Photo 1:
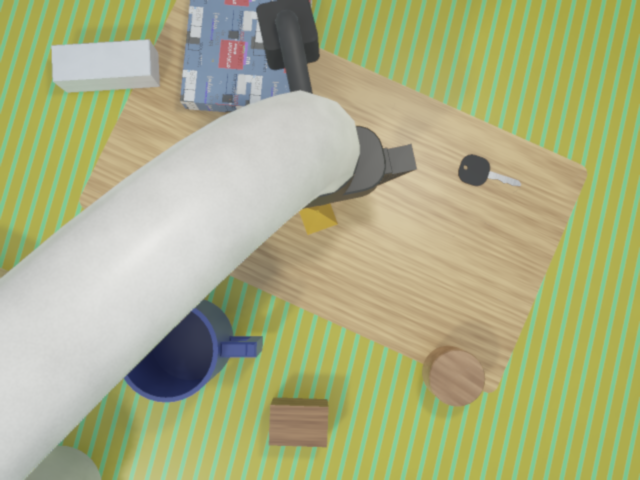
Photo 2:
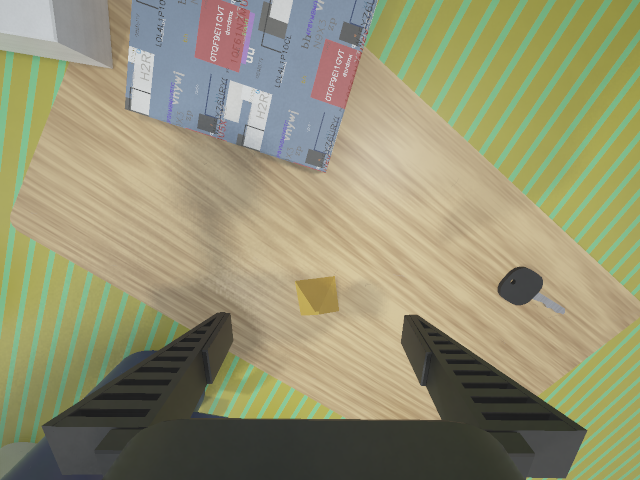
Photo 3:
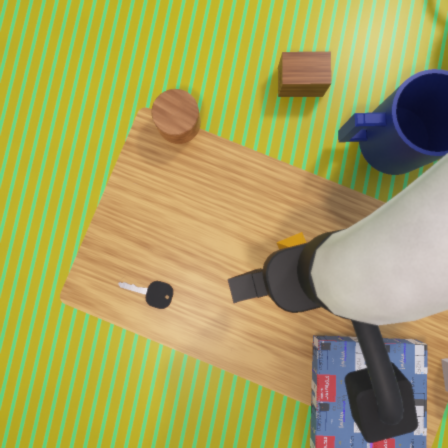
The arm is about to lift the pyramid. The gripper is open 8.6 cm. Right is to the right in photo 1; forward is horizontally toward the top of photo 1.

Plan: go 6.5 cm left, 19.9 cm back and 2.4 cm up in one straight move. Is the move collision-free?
No.
